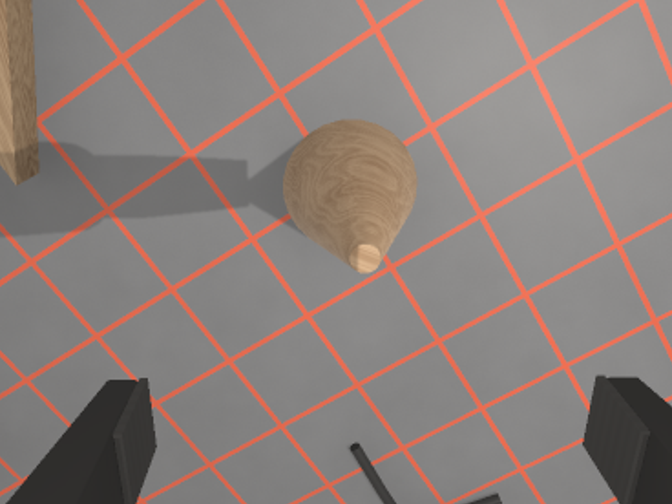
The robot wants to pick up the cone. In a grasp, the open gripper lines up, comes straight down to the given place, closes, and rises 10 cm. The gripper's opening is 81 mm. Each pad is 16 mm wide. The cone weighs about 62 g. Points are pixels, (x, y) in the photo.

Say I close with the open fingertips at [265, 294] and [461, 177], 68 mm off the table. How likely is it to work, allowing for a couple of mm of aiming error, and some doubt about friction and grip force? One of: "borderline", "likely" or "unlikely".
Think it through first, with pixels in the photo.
Way in: clear.
The fingers overlap it by 22 mm from their tips.
Width at the pads: 21 mm
Once gripped, the pads press on it about 15° from head-on.
Weight: about 62 g
Center of mass: [353, 203], 0 mm horizontally from the middle of where it's gripped
The pads can hold that.
Answer: likely
